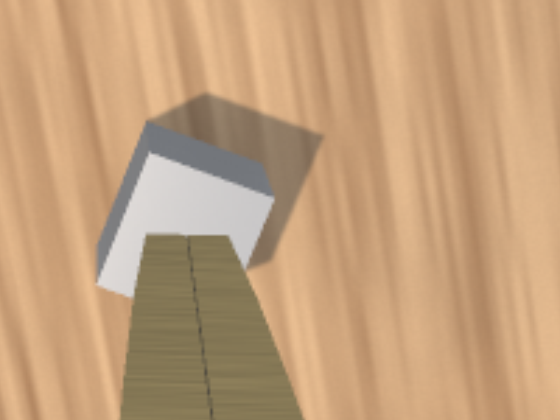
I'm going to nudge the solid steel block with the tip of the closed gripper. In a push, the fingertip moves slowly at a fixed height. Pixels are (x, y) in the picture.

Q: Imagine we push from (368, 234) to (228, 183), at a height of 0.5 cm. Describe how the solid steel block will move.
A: It slides, and turns counterclockwise by about 25° (seen from above).
